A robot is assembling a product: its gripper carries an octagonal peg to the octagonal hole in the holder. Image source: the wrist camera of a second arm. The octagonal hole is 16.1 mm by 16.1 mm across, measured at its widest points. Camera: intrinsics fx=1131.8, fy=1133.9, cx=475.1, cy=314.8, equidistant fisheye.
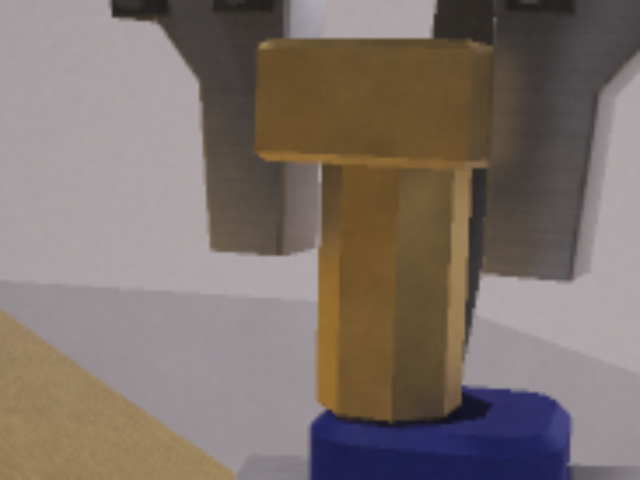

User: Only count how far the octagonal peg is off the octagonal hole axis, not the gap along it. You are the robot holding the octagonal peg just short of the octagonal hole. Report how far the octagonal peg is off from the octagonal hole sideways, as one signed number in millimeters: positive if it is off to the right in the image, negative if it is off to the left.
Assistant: -3.9 mm
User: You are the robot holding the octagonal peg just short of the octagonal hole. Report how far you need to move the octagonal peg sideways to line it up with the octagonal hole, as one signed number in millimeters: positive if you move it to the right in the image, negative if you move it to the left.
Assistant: +3.9 mm
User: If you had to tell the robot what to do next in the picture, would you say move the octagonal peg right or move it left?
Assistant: I'd say move it right.
